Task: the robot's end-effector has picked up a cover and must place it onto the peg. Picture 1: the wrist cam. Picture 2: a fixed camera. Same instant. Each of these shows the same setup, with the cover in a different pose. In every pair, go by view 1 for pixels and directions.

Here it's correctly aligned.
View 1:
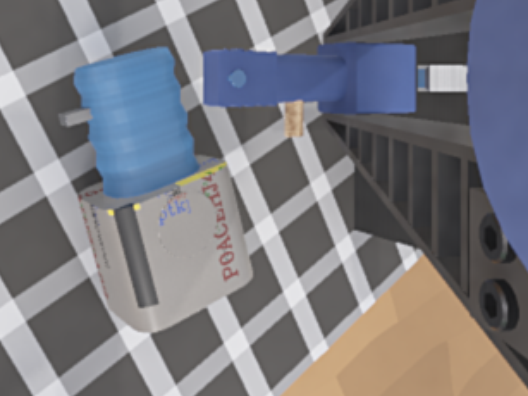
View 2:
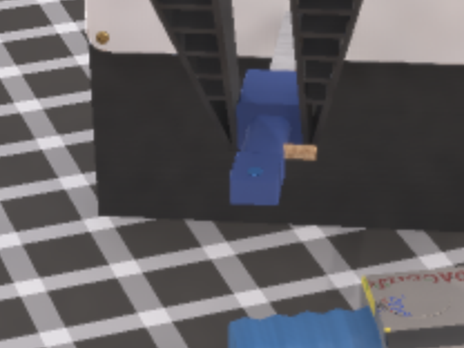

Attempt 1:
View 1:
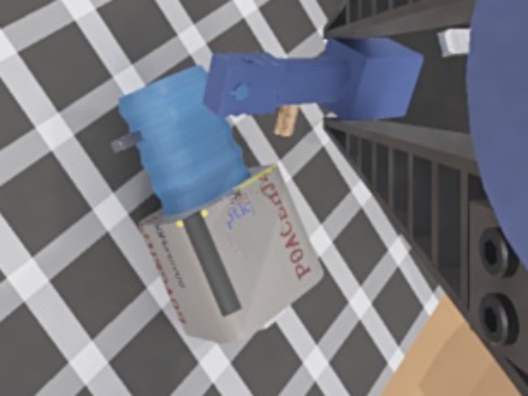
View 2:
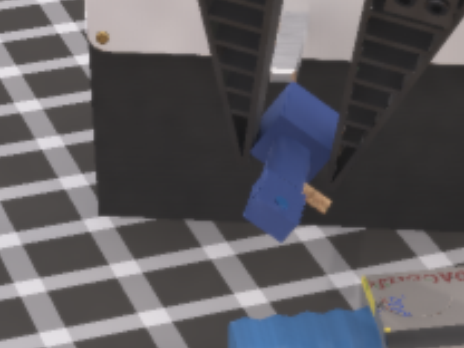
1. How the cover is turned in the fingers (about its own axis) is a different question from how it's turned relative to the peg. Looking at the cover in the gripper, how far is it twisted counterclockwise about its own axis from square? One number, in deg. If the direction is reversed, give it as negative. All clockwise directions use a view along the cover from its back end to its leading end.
-24

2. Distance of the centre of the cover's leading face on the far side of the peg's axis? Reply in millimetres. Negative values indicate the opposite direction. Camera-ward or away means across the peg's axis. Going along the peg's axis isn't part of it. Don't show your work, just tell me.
-2

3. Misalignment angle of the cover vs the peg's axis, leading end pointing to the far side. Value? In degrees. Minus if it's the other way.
0

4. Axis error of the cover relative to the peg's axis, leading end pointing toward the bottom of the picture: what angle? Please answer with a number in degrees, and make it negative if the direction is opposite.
2
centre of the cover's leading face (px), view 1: [394, 76]
